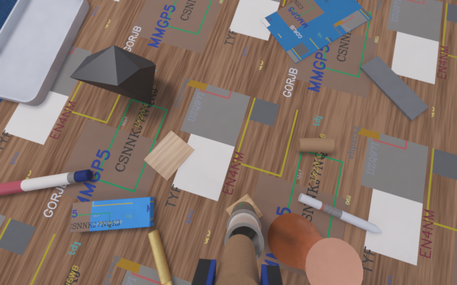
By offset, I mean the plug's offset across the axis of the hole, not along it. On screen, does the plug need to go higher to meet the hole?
Yes

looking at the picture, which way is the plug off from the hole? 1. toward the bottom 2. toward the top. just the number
1

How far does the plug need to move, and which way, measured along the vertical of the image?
2.2 mm toward the top

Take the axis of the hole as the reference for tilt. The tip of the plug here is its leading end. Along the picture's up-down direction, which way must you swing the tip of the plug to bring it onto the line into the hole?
Downward

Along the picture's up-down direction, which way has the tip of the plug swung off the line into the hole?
Upward

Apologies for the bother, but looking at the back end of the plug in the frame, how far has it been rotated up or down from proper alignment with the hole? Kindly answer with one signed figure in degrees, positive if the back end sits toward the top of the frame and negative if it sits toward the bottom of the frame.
-8.8°

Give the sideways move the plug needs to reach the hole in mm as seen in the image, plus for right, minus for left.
+2.4 mm
